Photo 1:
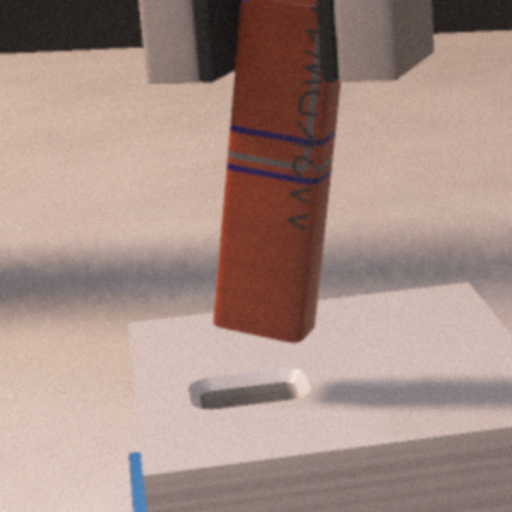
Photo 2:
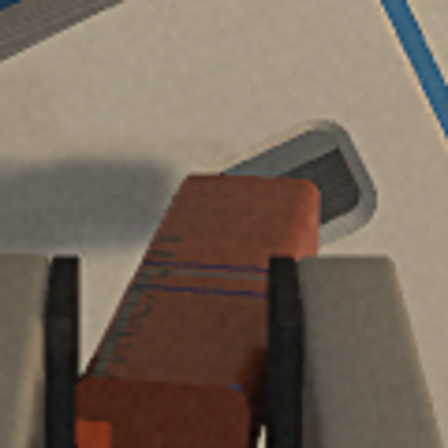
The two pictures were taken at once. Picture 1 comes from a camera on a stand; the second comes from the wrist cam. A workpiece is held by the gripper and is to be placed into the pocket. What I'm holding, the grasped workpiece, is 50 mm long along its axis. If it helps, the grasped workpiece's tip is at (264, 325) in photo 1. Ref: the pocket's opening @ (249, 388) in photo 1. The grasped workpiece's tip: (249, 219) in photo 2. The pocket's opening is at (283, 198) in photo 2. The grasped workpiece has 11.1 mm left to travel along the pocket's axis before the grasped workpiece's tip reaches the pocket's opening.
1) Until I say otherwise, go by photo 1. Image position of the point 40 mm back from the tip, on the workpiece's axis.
(289, 67)
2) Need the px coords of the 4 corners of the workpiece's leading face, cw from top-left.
(209, 325), (231, 306), (318, 324), (298, 345)
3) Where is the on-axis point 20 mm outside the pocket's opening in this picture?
(238, 265)
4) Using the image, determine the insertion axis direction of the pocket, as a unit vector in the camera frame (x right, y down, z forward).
[0.07, 0.97, 0.25]
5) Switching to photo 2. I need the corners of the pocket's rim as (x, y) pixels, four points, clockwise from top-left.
(198, 187), (327, 126), (368, 209), (240, 268)
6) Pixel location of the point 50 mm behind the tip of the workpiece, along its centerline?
(161, 433)
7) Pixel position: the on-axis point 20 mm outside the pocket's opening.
(292, 264)
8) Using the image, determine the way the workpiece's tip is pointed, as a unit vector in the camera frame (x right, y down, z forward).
[0.21, -0.35, 0.91]
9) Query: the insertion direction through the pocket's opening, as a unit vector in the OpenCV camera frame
[0.04, -0.33, 0.94]
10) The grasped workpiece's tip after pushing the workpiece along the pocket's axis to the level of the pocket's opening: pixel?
(245, 184)
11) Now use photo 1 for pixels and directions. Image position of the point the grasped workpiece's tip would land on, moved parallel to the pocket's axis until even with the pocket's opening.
(269, 393)
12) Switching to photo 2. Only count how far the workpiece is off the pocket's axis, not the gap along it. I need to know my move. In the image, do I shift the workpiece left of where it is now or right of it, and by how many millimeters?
Right of it, 3.8 mm
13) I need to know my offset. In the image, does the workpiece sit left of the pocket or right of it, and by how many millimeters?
Left of it, 3.8 mm
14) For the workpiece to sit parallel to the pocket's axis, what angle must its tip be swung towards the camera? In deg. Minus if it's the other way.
0
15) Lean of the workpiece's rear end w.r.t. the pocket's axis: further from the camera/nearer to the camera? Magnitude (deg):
0°
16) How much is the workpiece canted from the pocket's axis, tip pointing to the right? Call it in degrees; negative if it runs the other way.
10
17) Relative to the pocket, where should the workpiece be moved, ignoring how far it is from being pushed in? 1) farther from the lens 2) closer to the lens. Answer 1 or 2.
1
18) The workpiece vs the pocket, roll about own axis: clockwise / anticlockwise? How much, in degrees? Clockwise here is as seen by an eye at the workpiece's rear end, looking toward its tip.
Clockwise, 27°
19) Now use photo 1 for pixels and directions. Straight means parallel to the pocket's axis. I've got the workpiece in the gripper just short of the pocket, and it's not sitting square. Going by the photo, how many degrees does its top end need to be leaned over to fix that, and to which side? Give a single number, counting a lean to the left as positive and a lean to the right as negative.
10°
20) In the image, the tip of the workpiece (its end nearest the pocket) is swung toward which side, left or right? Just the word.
left
